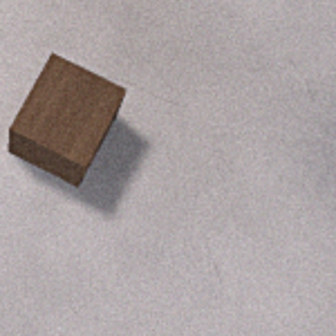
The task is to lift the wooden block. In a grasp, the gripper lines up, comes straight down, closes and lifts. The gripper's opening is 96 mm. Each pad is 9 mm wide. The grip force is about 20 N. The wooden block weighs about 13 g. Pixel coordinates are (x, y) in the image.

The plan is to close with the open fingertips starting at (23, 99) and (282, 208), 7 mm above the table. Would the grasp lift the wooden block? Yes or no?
Yes
